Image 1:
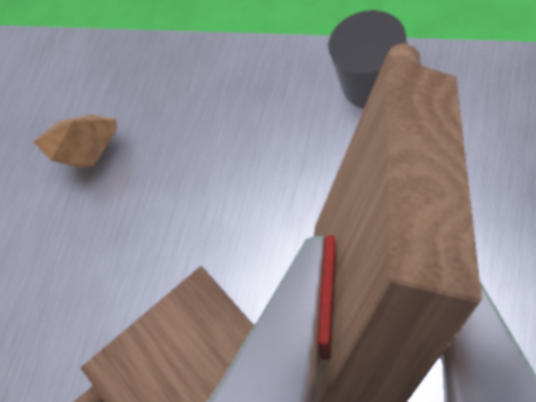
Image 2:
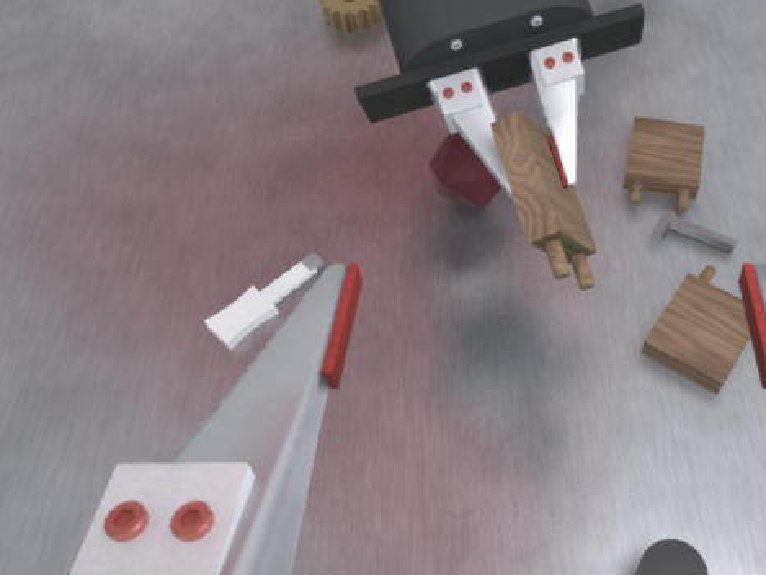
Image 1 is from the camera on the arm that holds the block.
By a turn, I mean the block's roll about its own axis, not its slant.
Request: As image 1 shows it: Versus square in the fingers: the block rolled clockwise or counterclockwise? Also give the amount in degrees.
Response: 20 degrees clockwise

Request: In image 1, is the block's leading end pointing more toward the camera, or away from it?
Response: Away

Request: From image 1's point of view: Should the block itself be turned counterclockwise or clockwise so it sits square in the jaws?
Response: Counterclockwise
